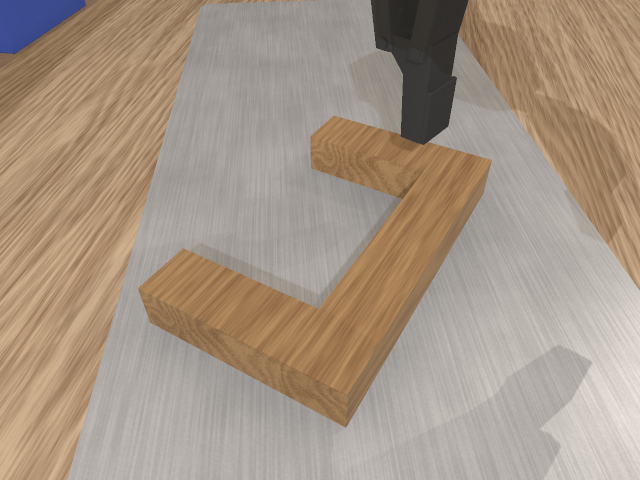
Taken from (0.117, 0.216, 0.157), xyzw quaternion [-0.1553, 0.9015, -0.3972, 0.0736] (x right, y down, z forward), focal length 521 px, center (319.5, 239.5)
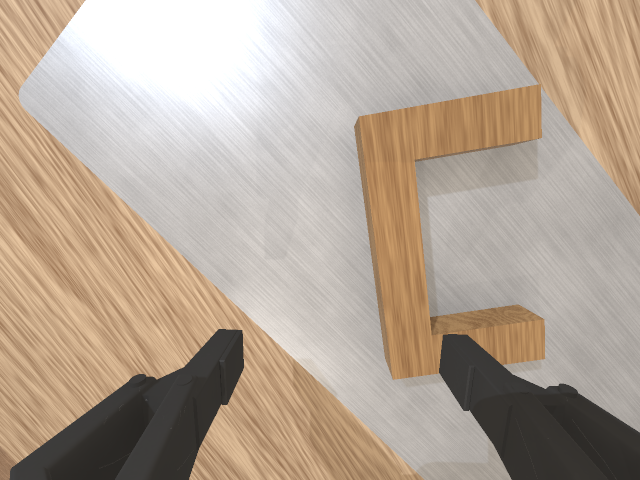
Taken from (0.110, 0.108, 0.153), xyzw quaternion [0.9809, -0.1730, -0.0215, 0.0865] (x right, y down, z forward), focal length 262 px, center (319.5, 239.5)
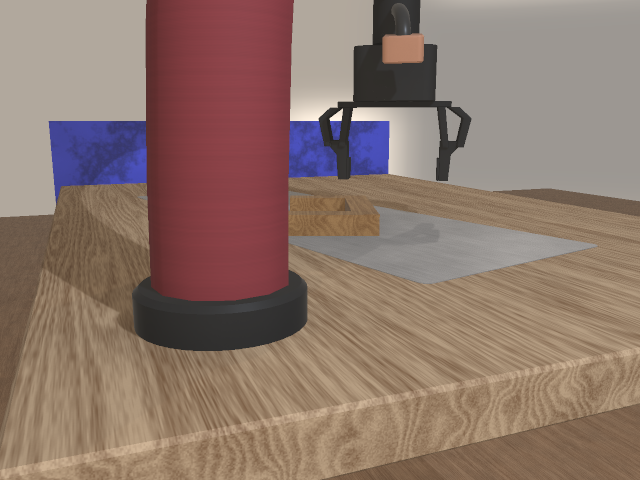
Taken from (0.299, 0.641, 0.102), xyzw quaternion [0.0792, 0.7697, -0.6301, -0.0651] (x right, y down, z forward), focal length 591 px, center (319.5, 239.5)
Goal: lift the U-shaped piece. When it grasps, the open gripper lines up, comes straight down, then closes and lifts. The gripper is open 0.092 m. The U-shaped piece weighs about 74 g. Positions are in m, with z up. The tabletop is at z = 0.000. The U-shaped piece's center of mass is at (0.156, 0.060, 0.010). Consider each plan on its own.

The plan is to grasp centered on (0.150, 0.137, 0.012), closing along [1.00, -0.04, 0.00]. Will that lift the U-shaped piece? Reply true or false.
false

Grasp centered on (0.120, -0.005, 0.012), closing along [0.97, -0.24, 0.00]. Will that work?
No
